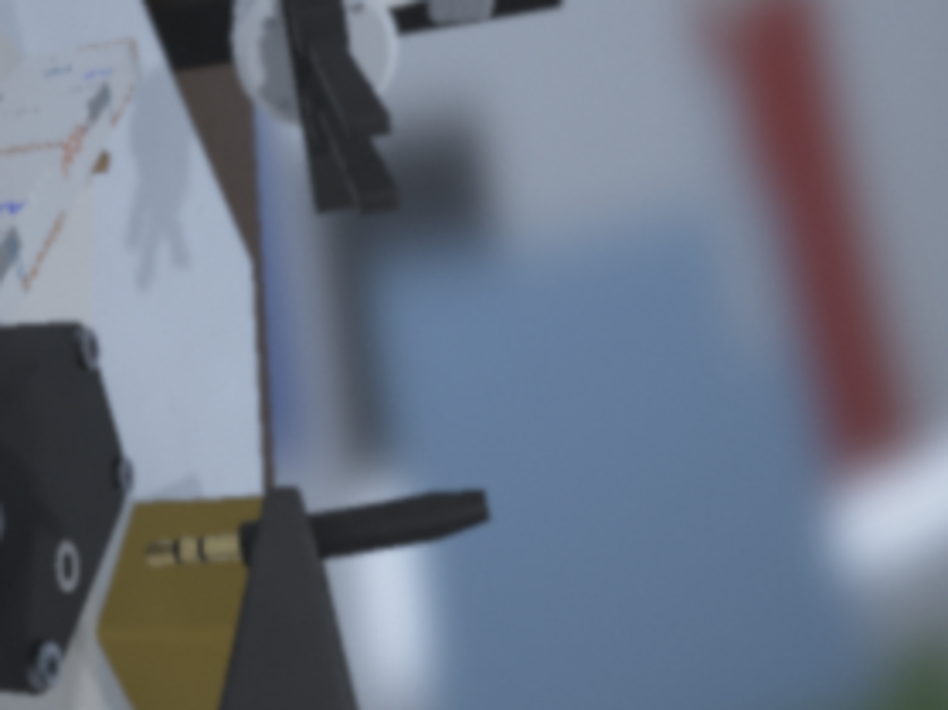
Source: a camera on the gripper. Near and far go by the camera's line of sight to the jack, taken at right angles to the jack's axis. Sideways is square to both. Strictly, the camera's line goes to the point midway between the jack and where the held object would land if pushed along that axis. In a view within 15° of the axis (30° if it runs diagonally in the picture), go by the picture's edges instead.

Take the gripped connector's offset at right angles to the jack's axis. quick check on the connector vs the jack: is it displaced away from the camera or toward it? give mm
away from the camera, 6 mm

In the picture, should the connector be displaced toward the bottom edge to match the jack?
Yes

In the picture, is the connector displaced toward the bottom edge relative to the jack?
No

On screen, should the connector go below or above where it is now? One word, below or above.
below

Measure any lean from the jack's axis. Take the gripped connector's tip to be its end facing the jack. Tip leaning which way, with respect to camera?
Away from the camera.

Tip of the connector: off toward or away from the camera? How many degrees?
Away, 5°

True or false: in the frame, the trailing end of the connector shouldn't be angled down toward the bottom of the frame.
False

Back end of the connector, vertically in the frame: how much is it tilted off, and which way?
3°, up

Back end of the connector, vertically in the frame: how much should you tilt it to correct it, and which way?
3°, down
